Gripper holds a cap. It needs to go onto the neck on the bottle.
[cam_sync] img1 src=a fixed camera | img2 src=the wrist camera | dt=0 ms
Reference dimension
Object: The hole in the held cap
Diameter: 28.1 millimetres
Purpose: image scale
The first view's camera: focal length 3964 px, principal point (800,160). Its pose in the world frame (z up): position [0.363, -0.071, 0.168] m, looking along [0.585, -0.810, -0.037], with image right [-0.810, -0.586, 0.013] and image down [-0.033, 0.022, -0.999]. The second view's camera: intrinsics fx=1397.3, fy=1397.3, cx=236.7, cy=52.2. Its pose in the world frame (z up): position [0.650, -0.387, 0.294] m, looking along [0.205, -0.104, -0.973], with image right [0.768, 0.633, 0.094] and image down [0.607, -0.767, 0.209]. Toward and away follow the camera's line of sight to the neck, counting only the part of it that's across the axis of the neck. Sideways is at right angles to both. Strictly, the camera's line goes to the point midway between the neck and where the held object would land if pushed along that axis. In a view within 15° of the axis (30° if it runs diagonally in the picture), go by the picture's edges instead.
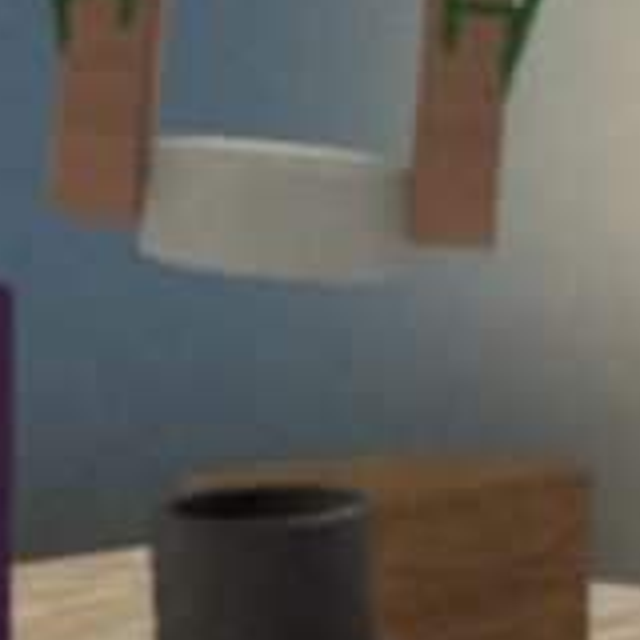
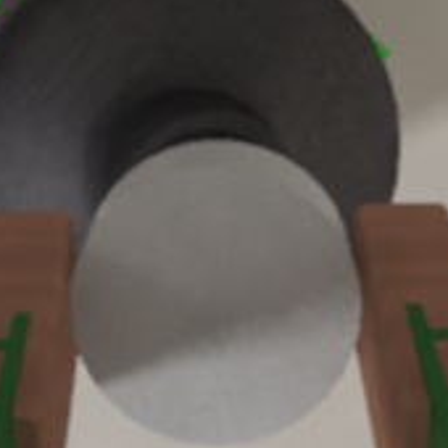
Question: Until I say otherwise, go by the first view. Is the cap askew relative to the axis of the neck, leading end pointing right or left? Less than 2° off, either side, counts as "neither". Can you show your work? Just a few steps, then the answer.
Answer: Leading end at (271,262)
10 mm back along its center line: (280,181)
If it were straight, that would be at (267,181)
The difference has a component of 12.6 px right
At about 8.26 px/mm, that's 12.6 / 8.26 = 1.5 mm
Its rear end leans asin(1.5 / 10) = 9° that way, so its leading end points left
Final answer: Left
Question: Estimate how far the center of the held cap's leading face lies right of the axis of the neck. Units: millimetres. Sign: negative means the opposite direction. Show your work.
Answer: Leading end at (271,262), neck at (259,503)
Gap along the axis ≈ 29.8 mm
Pushed straight on, it lands at (283,502)
Its miss has a component of 23.1 px right
Scale that way ≈ 8.2 px/mm
Offset = 23.1 / 8.2 = 2.8 mm
Final answer: 2.8
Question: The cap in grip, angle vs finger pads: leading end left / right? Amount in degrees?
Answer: Left, 2°
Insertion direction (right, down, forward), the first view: [0.03, 0.99, 0.10]
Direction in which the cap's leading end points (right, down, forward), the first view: [-0.12, 0.99, 0.08]
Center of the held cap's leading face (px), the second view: (217,271)
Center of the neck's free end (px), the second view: (209,206)
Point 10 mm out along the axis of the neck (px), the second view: (219,225)
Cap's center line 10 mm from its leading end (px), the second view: (215,299)
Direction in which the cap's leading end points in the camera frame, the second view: [0.01, -0.16, 0.99]
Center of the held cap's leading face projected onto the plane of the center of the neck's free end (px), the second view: (189,207)
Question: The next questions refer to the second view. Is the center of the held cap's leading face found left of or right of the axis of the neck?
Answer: Left
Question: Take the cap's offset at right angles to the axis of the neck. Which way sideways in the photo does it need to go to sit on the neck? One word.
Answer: right
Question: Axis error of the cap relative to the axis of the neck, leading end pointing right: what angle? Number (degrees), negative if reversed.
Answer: 8
